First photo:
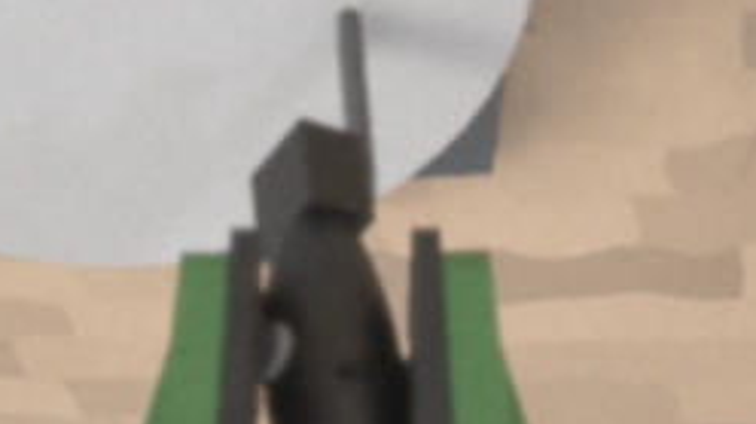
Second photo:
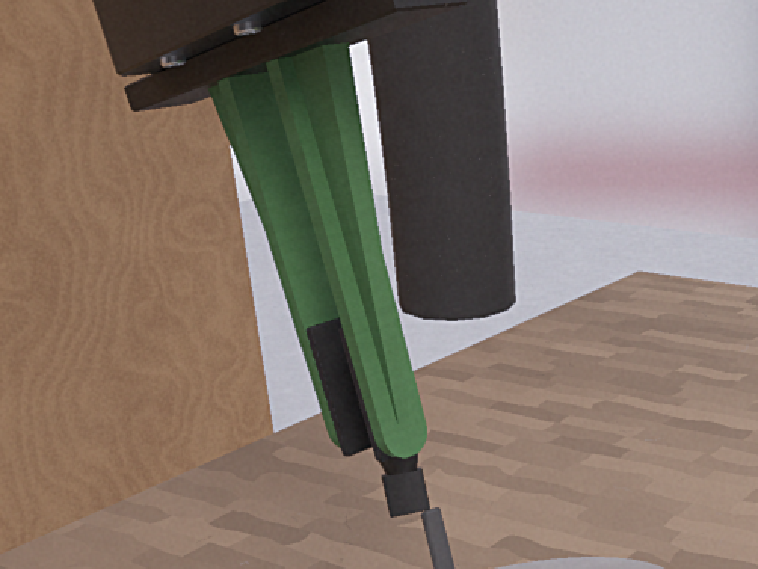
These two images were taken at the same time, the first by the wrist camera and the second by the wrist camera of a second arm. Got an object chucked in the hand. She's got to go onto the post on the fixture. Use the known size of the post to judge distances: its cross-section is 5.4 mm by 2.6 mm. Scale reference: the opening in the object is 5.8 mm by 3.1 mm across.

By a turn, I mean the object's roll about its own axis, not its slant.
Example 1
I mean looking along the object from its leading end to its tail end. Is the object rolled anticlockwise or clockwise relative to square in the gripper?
anticlockwise
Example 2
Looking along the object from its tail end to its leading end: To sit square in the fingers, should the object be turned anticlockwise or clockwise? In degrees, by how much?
anticlockwise, 31.7 degrees
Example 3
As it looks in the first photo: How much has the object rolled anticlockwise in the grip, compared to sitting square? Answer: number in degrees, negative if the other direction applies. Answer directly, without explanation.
-31.7
